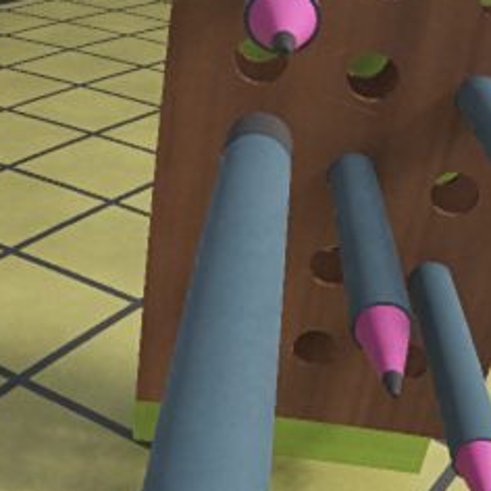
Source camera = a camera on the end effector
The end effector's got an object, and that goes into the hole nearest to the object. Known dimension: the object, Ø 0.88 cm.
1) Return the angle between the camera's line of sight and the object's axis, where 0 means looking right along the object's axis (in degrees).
19°
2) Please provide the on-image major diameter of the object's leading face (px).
51 px
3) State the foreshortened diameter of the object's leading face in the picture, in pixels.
45 px
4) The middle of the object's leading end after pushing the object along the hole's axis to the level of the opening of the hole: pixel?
[261, 60]
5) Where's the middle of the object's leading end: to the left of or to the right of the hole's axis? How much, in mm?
Right, 0.1 mm
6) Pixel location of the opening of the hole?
[261, 60]
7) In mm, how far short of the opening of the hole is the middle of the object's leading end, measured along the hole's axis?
Unclear from nearly end-on: roughly 37 to 55 mm. A look from the side would settle it.
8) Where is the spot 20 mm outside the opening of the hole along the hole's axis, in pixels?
[260, 90]
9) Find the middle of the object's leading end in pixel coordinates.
[259, 140]
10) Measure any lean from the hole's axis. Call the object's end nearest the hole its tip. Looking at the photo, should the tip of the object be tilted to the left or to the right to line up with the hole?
To the left.
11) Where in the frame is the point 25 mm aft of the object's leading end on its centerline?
[248, 211]
